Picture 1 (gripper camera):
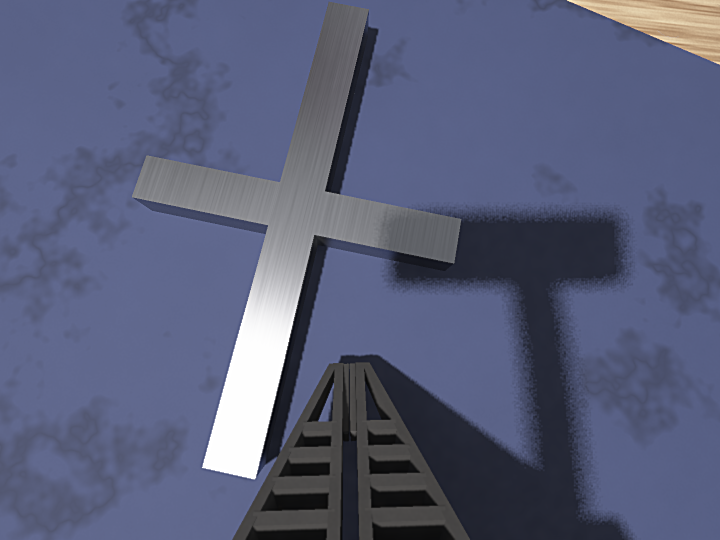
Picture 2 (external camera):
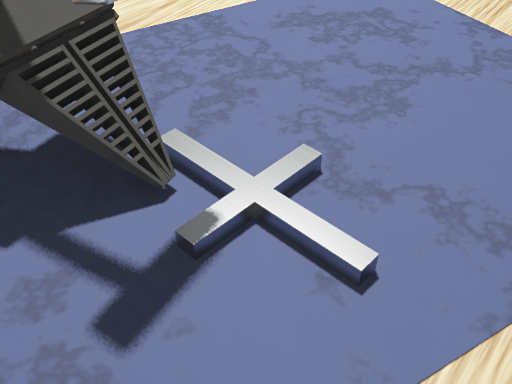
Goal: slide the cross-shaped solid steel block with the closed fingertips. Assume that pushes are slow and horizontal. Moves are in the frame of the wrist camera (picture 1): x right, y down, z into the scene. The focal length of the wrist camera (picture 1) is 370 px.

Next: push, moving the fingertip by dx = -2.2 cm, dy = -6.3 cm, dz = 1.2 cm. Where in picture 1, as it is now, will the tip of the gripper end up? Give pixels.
(283, 169)

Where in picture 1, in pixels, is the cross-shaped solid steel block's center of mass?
(299, 214)

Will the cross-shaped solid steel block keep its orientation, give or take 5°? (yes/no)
yes
